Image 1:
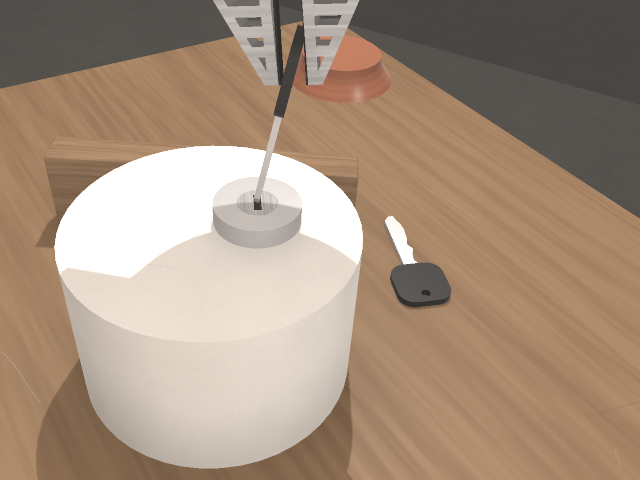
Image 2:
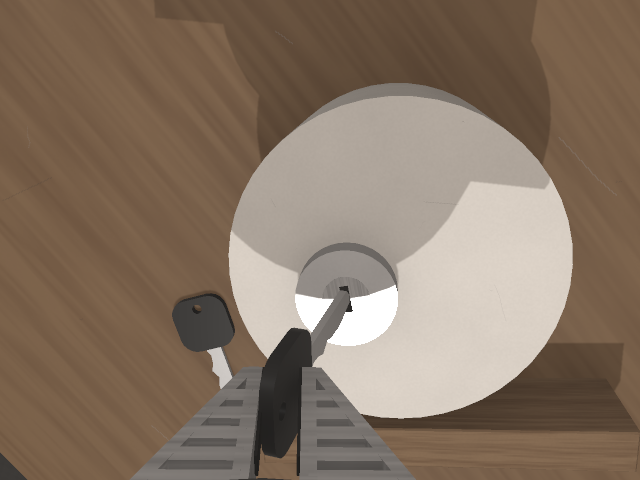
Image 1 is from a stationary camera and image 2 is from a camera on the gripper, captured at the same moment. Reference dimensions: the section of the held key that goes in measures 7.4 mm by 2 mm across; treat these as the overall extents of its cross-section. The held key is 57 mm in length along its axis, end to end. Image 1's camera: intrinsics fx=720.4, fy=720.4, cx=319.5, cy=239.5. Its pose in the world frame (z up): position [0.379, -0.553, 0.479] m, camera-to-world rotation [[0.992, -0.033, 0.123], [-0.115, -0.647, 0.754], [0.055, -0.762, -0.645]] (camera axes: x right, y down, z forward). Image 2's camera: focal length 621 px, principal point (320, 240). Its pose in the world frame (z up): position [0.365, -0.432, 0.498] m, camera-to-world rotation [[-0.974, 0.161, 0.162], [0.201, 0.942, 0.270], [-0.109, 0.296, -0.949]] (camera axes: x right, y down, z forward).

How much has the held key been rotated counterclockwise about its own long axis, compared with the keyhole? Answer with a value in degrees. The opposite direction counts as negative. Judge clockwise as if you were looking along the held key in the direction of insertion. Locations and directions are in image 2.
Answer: -12

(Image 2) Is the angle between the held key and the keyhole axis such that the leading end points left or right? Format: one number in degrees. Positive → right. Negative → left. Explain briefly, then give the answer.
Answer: Leading end at (346, 298)
50 mm back along its center line: (279, 403)
If it were straight, that would be at (328, 394)
The difference has a component of 47.0 px left
At about 4.92 px/mm, that's 47.0 / 4.92 = 9.6 mm
Its tail end leans asin(9.6 / 50) = 11° that way, so its leading end points right
Answer: 11

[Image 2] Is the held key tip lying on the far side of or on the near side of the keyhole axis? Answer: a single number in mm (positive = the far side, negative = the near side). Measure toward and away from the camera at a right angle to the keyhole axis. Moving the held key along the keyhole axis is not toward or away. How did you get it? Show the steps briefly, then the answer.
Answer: Image 2: leading end at (346, 298), keyhole at (346, 299)
Image 1: leading end at (256, 200), keyhole at (257, 202)
Let g be the gap along the axis, d the offset away from image 2's camera, and s the offset to the right in image 2
s ≈ -0.1 mm
In image 2 it looks -0.3 mm out along the axis: 0.39 g + 0.92 d = -0.3
In image 1 it looks 0.8 mm out along the axis: 0.79 g + 0.58 d + 0.18 s = 0.8
Solving: g = 1.9 mm, d = -1.1 mm
Answer: -1.1

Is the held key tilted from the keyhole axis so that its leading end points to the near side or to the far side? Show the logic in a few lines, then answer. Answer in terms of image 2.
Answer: Leading end at (346, 298)
50 mm back along its center line: (279, 403)
If it were straight, that would be at (328, 394)
The difference has a component of 21.7 px to the far side
At about 4.29 px/mm, that's 21.7 / 4.29 = 5.1 mm
Its tail end leans asin(5.1 / 50) = 6° that way, so its leading end points to the near side
Answer: near side
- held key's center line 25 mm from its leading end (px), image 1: (274, 133)
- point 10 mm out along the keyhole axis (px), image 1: (257, 177)
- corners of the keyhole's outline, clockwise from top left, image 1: (253, 195), (260, 195), (262, 210), (254, 210)
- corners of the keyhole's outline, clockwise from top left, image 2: (339, 286), (347, 285), (353, 311), (344, 312)
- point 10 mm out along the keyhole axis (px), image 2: (343, 313)
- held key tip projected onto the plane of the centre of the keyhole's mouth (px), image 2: (346, 295)
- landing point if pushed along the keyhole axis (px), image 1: (256, 204)
